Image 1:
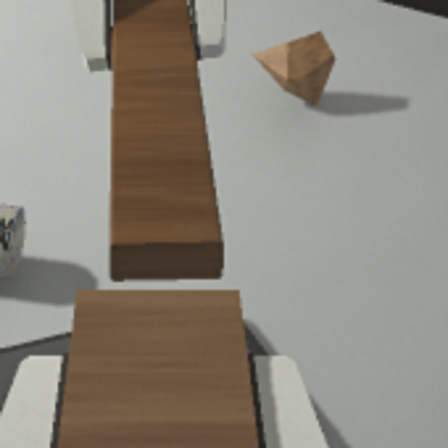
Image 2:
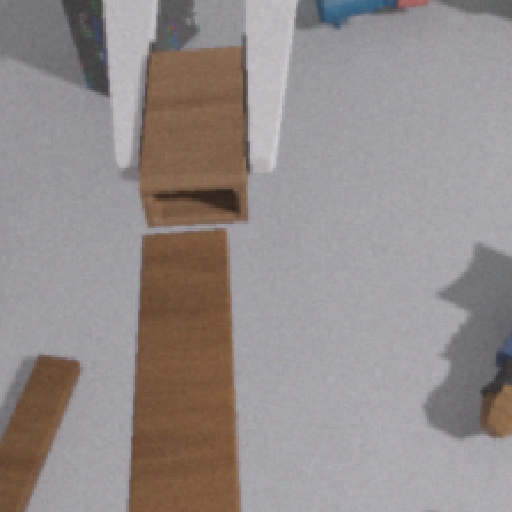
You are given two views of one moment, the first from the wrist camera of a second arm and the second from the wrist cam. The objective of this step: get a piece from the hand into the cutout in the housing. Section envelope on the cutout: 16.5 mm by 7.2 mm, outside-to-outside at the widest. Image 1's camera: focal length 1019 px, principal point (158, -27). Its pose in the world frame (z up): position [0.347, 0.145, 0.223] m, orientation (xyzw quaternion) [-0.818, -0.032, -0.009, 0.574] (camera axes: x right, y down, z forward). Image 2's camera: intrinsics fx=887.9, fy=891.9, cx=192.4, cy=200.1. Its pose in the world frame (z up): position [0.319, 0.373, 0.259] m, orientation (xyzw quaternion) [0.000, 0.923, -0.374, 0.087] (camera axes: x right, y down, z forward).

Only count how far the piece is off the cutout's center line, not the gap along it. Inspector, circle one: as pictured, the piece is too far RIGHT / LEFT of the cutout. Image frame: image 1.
Right

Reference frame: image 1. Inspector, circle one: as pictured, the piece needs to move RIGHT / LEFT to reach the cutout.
Left

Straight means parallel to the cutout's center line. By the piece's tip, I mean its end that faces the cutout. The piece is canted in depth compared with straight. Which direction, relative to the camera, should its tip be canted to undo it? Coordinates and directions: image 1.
Toward the camera

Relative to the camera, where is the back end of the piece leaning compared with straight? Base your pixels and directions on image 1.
Toward the camera

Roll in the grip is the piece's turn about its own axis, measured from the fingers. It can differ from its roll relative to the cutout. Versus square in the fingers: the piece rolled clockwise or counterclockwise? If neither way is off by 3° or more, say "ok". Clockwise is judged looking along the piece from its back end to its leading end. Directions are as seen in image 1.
counterclockwise

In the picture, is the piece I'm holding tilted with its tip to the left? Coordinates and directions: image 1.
No

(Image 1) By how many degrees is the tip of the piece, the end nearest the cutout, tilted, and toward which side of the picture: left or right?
1.9° to the right

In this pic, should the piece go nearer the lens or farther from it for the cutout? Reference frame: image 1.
Farther

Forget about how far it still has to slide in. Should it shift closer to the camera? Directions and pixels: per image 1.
No

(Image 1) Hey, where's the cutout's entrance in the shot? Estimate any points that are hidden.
(158, 327)

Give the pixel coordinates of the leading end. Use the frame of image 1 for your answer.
(166, 261)

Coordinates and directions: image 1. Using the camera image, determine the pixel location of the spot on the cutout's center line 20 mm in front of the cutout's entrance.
(158, 238)

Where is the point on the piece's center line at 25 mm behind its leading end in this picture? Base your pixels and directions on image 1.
(160, 159)

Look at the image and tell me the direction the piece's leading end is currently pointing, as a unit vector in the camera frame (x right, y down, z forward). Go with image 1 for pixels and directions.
[0.03, 0.40, -0.92]

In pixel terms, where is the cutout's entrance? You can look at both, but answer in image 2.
(194, 206)

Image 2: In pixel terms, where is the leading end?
(186, 243)

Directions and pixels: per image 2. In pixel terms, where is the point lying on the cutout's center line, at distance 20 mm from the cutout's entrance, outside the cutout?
(192, 287)

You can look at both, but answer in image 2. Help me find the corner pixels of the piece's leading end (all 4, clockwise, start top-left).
(141, 234), (226, 227), (229, 252), (146, 258)

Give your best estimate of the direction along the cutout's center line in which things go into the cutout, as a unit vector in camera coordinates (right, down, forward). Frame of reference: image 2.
[0.02, -0.73, 0.68]

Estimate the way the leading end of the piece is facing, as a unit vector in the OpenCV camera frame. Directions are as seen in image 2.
[0.00, -0.67, 0.74]

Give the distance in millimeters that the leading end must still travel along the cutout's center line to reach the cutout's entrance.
11.3 mm

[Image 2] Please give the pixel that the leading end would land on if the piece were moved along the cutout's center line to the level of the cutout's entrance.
(187, 199)

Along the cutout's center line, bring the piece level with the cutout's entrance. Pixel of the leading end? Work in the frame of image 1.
(167, 314)
